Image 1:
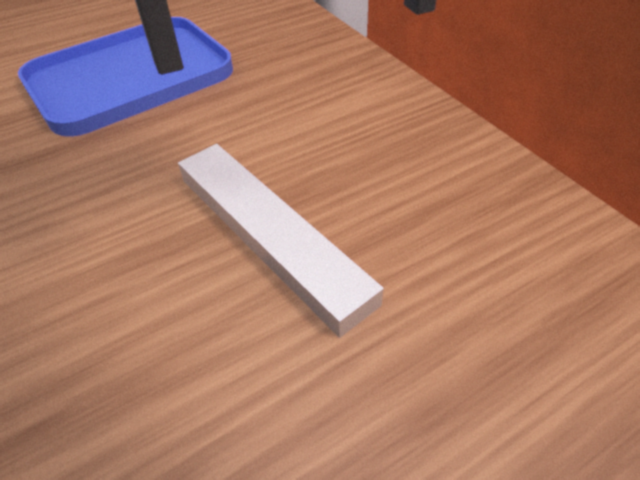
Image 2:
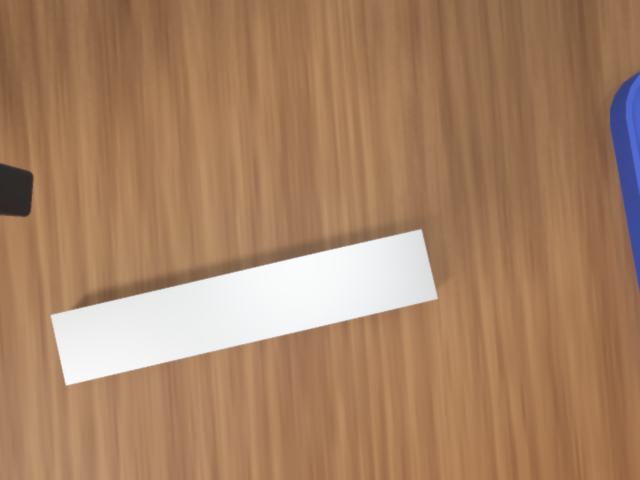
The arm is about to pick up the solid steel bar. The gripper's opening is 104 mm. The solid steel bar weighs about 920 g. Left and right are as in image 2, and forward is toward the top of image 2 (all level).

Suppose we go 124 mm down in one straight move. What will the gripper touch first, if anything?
Nothing
